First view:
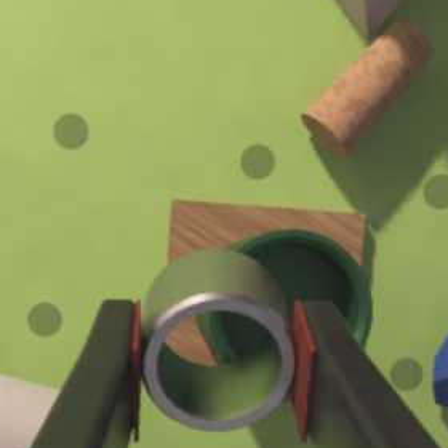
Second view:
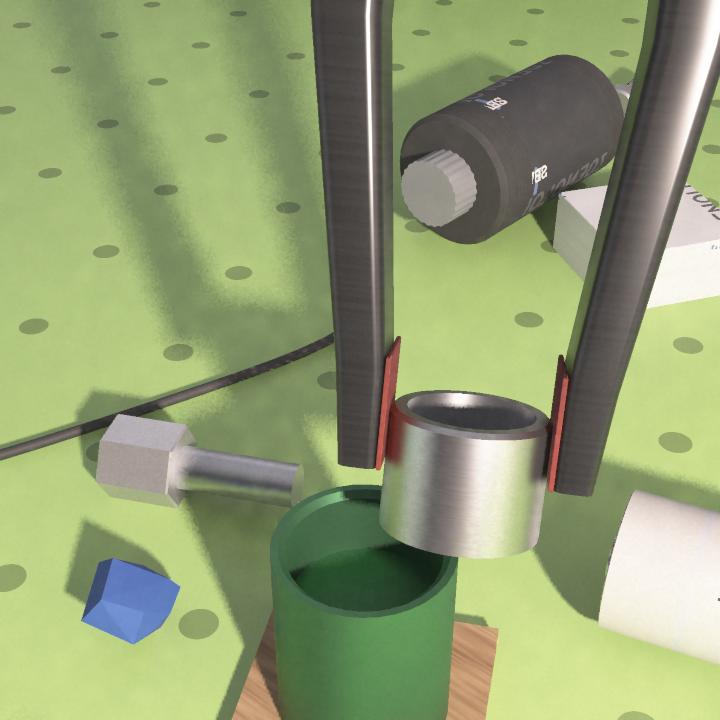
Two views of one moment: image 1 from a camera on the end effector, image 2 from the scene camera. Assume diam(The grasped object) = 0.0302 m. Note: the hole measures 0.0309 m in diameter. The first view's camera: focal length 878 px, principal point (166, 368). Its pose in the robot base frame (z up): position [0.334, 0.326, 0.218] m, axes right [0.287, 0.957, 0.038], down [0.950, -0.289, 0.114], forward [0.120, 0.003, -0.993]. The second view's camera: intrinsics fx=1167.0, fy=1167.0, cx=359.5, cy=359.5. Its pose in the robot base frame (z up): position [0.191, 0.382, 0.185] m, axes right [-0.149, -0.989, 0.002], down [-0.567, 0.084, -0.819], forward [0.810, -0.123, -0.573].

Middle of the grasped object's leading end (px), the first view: (213, 316)
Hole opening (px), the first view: (291, 312)
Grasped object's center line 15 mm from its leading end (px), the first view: (217, 348)
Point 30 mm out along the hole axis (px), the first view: (319, 321)
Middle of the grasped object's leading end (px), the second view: (458, 526)
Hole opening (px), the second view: (364, 546)
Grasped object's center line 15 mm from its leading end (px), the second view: (467, 450)
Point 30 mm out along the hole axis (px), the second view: (364, 424)
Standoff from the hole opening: 7 mm
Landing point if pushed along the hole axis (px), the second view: (456, 554)
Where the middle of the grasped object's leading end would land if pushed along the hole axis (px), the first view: (210, 314)
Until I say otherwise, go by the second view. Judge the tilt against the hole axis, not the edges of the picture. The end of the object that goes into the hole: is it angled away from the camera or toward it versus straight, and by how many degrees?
Toward the camera, 22°
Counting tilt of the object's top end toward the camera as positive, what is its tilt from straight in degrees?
-22°
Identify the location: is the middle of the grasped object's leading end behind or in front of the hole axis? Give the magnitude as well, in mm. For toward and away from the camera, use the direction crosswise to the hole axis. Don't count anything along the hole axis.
1 mm in front
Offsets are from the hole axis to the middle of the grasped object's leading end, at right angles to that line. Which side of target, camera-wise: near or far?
Near.
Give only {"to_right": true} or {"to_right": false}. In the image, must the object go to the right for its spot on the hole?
{"to_right": false}
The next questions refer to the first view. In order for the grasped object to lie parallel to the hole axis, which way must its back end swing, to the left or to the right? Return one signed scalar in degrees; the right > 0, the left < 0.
+2
